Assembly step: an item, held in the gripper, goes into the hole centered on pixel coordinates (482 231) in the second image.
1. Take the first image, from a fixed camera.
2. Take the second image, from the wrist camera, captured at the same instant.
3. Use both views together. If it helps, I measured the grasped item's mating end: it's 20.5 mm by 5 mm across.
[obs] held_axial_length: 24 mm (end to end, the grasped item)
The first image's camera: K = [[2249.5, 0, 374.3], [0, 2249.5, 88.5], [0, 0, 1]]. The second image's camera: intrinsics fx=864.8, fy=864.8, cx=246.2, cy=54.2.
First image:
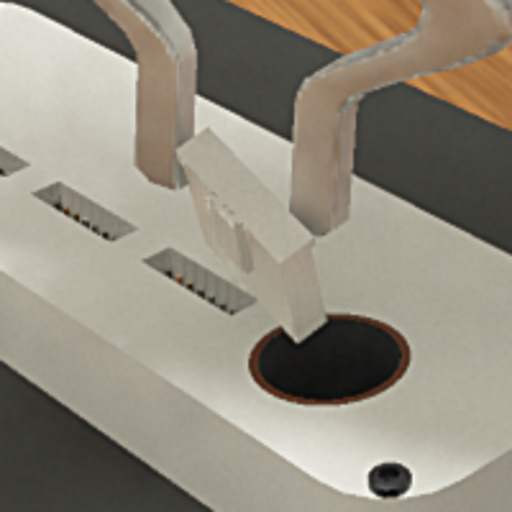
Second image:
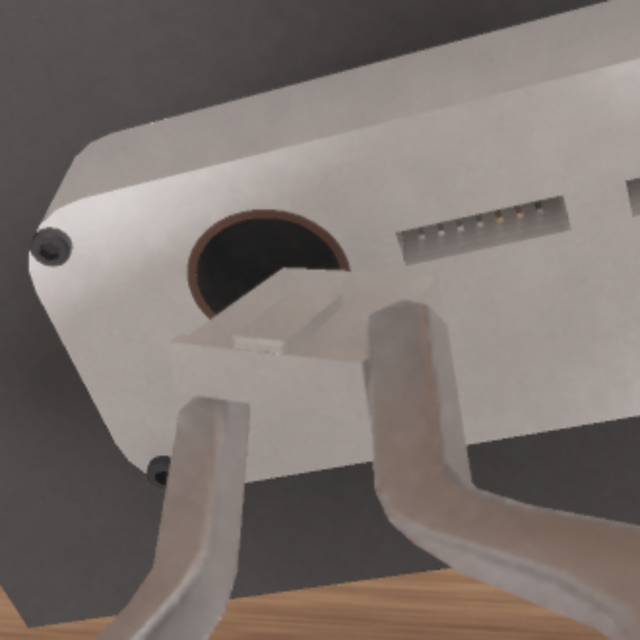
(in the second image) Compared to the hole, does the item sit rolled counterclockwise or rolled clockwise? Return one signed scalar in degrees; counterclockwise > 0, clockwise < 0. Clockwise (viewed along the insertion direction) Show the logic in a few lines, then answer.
Across its leading end, its midline runs from [358, 270] to [363, 310]
Matched to the hole, that would run from [356, 270] to [364, 310]
So it's rolled about 4° clockwise
=> -4
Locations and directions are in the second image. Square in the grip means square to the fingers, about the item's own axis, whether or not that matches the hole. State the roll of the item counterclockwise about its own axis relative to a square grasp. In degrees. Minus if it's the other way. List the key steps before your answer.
Across its leading end, its midline runs from [358, 270] to [363, 310]
Square in the fingers, that would run from [350, 272] to [370, 309]
So it's rolled about 24° clockwise
=> -24
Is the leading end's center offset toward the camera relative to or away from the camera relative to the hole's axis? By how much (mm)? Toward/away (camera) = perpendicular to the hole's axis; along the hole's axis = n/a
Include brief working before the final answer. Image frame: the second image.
The second image: leading end at [360, 290], hole at [482, 231]
The first image: leading end at [265, 282], hole at [199, 280]
Let g be the gap along the axis, d the offset away from the second image's camera, and s the offset to the right in the second image
s ≈ -15.8 mm
In the second image it looks 3.7 mm out along the axis: 0.59 g + 0.8 d + 0.09 s = 3.7
In the first image it looks -1.2 mm out along the axis: 0.85 g + 0.25 d + 0.46 s = -1.2
Solving: g = 6.7 mm, d = 1.5 mm
=> away, 1.5 mm
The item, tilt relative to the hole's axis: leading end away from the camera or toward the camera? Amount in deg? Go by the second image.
away, 20°
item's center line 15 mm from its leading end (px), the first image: [251, 228]
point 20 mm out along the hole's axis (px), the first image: [187, 157]
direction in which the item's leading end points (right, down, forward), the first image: [0.08, 0.54, 0.84]
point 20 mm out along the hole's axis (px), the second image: [514, 345]
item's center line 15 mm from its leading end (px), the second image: [304, 341]
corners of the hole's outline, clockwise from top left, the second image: [395, 232], [563, 194], [571, 230], [406, 265]
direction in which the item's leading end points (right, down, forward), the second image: [0.51, -0.13, 0.85]
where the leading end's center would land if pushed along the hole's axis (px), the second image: [358, 256]
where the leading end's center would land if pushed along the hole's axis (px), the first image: [269, 324]
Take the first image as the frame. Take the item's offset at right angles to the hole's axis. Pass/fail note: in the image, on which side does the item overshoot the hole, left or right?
Right
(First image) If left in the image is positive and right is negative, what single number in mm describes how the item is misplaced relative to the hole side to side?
-9.0 mm
